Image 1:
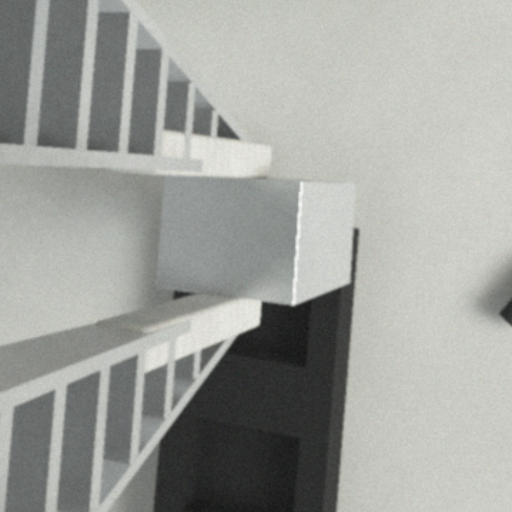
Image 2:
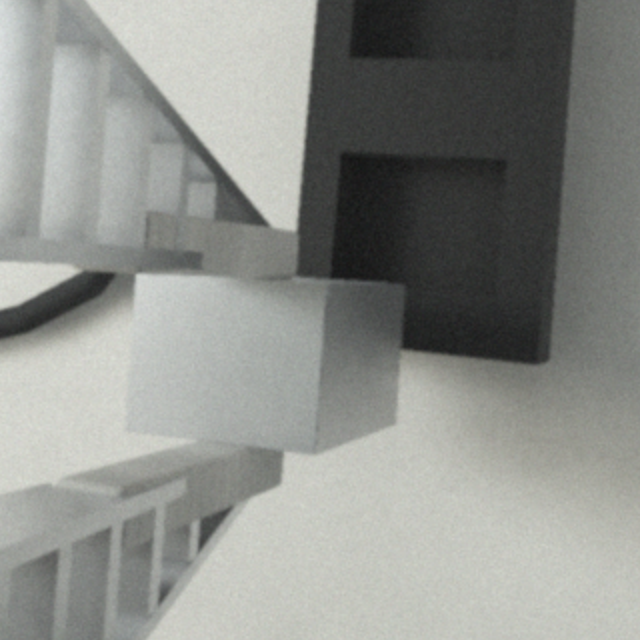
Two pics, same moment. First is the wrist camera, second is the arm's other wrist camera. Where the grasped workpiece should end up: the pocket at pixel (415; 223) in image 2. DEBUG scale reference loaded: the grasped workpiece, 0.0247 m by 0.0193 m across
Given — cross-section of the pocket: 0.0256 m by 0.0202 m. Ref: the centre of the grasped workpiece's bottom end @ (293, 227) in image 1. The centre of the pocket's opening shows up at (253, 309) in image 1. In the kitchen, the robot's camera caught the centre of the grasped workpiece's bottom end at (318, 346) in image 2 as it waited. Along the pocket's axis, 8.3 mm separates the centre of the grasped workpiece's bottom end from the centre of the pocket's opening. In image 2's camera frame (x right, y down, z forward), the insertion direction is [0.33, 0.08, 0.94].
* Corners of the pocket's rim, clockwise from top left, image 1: (204, 254), (314, 269), (305, 367), (195, 347)
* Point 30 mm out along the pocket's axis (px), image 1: (185, 334)
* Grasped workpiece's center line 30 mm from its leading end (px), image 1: (229, 235)
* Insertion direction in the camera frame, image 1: [0.33, 0.08, 0.94]
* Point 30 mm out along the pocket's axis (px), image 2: (347, 208)
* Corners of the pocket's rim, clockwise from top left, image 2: (340, 151), (506, 159), (495, 299), (329, 284)
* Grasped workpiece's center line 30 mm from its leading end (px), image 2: (226, 358)
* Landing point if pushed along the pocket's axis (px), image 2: (338, 344)
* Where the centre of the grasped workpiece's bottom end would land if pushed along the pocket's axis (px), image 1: (307, 225)
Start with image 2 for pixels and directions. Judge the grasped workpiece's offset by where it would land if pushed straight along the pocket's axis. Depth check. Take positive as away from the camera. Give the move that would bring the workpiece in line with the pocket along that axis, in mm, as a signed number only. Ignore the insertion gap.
-11.7
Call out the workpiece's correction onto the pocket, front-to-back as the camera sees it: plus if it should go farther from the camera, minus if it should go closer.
-11.7 mm
